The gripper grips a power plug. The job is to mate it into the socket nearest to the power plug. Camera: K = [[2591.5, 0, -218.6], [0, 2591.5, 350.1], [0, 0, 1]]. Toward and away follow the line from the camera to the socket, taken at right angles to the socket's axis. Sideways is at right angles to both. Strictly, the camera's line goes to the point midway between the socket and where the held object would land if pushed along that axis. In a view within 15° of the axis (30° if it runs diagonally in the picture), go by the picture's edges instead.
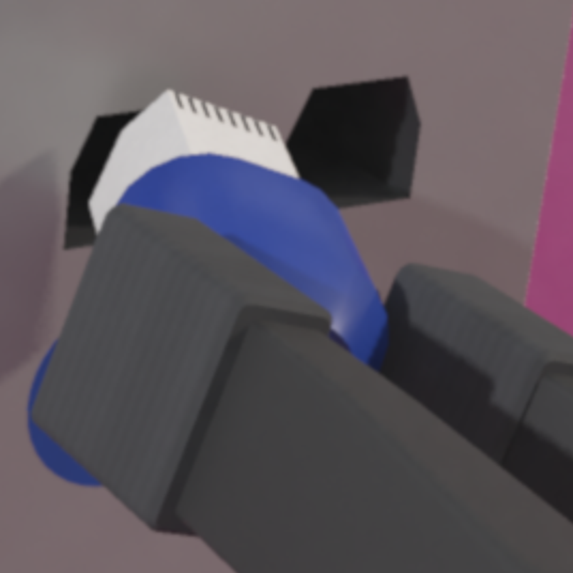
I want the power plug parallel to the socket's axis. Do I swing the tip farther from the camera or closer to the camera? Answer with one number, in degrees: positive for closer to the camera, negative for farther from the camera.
18
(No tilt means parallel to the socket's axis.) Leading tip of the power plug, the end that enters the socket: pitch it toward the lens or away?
Toward the lens
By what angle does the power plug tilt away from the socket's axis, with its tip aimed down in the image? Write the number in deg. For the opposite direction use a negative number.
-15
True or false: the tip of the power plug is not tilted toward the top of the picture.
False
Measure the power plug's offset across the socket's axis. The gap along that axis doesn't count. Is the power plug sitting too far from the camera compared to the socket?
Yes
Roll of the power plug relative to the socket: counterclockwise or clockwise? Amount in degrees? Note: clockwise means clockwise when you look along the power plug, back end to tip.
18° clockwise
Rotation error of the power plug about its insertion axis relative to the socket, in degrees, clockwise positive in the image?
+18
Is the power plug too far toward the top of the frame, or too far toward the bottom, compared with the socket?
Too far toward the top
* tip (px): (192, 168)
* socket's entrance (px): (142, 175)
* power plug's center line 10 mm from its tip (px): (209, 214)
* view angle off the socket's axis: 38°
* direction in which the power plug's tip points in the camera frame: [-0.01, -0.46, 0.89]
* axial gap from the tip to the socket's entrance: 4.5 mm
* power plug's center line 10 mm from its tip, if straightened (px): (253, 208)
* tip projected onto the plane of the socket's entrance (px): (166, 150)
